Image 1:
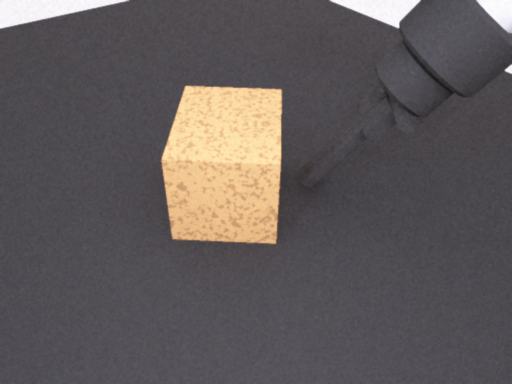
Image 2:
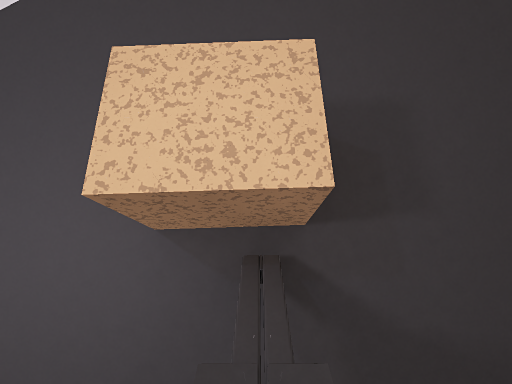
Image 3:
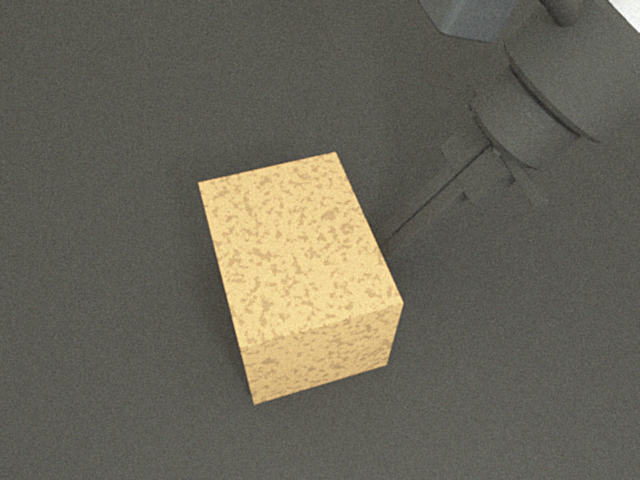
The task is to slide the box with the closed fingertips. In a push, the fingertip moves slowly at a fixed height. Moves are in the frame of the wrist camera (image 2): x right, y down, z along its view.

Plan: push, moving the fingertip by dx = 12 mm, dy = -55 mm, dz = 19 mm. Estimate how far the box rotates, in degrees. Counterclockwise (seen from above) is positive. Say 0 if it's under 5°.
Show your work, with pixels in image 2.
The push goes from (261, 261) to (277, 174).
In image 2, it goes mostly up.
The center of mass is at (222, 148). Projected to the push's height, it's at (228, 169).
The push's line passes right of the center of mass.
Pushing up, right of the center of mass, turns it counterclockwise.
Answer: 27
